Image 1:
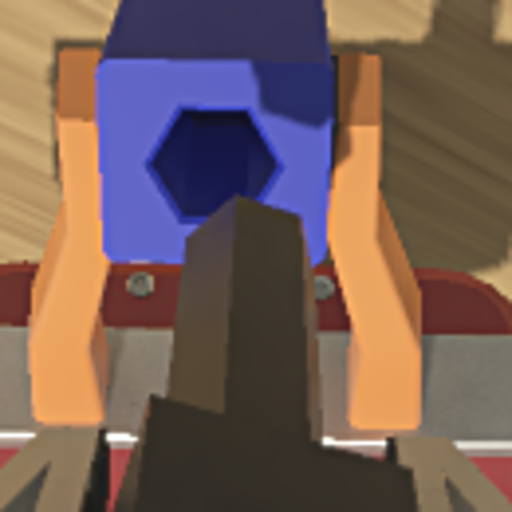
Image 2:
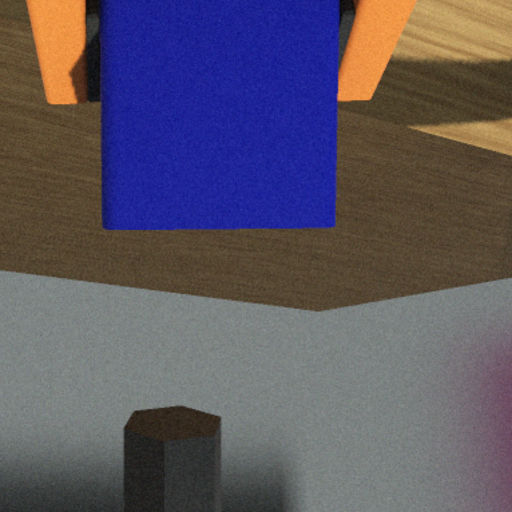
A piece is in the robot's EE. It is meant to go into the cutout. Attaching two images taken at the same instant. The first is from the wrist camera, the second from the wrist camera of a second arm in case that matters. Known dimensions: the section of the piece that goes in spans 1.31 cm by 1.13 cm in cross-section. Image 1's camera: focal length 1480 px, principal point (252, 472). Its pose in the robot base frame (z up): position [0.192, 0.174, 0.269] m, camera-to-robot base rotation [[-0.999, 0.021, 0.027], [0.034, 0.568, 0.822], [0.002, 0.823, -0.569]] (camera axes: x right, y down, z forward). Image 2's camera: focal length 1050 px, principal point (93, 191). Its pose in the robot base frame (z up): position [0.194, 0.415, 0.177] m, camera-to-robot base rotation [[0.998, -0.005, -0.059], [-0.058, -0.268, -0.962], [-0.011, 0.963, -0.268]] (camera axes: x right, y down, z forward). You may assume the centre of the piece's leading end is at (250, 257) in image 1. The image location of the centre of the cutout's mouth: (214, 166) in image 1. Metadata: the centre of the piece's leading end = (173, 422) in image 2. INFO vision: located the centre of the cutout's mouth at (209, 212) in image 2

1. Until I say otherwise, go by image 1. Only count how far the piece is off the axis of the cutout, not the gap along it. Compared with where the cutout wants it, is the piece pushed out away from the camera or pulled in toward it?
Pulled in

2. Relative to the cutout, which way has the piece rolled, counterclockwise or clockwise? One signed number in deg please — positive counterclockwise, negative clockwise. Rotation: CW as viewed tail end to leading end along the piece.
-17

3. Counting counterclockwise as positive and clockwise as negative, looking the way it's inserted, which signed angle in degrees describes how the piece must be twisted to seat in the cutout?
17°

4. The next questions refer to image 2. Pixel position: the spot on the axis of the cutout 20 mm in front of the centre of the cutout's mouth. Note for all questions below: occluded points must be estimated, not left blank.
(208, 372)

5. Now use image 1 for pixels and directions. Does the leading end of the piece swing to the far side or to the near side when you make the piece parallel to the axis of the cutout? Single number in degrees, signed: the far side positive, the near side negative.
0

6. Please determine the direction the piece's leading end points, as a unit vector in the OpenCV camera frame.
[0.01, -0.53, 0.85]

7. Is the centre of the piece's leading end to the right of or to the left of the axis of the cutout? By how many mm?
4.3 mm right

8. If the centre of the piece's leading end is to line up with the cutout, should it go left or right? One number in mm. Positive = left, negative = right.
4.3

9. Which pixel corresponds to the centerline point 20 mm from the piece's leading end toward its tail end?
(247, 352)

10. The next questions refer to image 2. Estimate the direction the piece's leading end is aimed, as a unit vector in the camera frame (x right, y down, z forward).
[-0.01, -0.99, -0.13]

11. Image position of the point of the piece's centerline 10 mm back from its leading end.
(173, 498)

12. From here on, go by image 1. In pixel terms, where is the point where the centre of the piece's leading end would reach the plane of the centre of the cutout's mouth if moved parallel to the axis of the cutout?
(253, 159)

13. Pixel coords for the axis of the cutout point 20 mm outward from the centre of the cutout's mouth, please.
(207, 236)

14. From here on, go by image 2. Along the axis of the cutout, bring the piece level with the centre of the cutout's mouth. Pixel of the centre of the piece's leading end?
(172, 211)

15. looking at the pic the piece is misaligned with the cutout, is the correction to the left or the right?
to the right

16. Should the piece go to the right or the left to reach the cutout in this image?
The right

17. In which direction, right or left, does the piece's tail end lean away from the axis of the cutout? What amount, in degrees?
0 degrees
